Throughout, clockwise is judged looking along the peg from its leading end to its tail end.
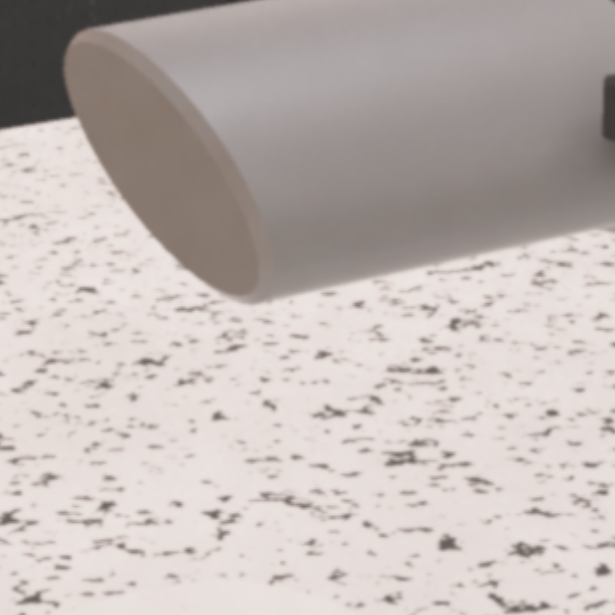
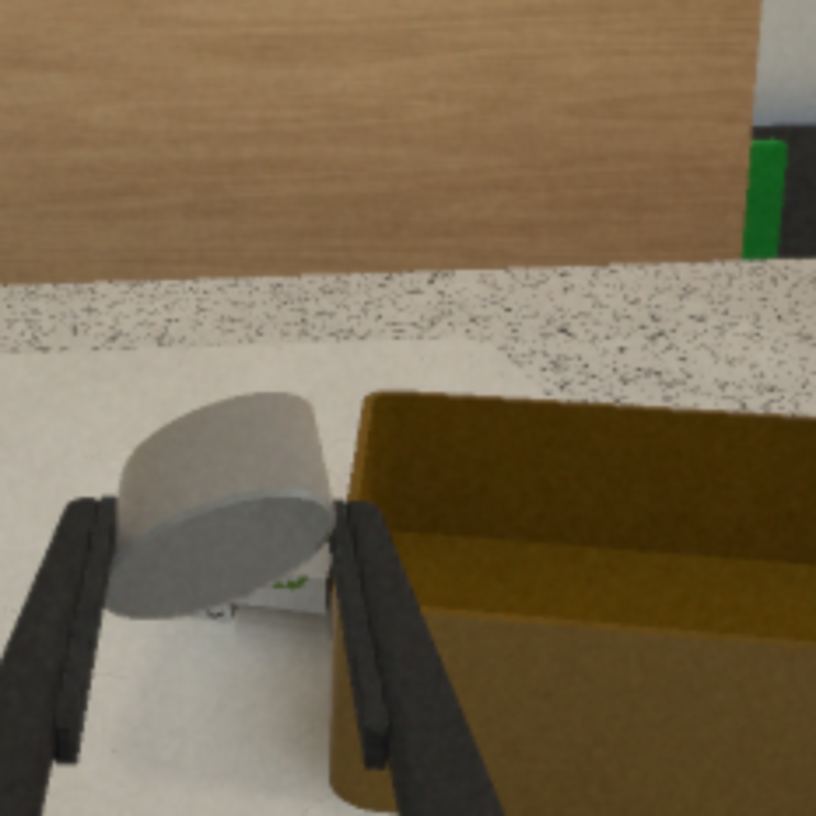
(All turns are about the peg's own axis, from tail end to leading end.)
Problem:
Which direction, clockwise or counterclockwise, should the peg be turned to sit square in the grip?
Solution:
Counterclockwise
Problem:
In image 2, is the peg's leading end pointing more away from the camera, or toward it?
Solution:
Away
